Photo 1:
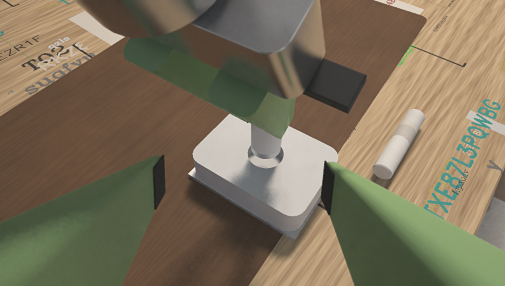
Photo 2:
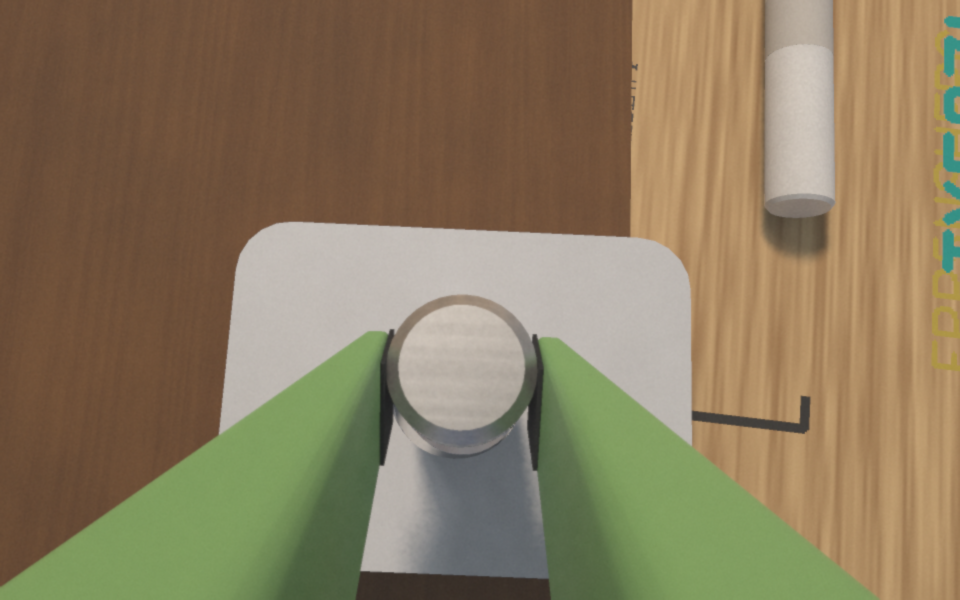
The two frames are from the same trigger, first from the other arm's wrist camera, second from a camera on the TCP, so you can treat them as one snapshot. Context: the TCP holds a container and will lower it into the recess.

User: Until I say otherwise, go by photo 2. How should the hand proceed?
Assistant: Move the container 3 mm toward the top of the picture. Then slide it straight in.
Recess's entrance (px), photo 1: [265, 153]
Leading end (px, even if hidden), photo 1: [265, 148]
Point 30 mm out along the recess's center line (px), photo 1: [267, 127]
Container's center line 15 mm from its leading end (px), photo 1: [266, 136]
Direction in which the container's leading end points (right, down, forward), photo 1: [0.00, 0.63, 0.78]
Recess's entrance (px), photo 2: [456, 390]
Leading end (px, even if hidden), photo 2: [462, 398]
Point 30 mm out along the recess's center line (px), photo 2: [456, 372]
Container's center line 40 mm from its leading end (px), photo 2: [461, 374]
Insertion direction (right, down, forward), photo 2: [-0.02, 0.21, 0.98]
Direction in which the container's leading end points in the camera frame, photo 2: [-0.02, 0.20, 0.98]
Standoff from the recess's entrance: 9 mm
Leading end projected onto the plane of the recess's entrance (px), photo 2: [462, 402]
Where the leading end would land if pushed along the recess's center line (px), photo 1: [265, 156]
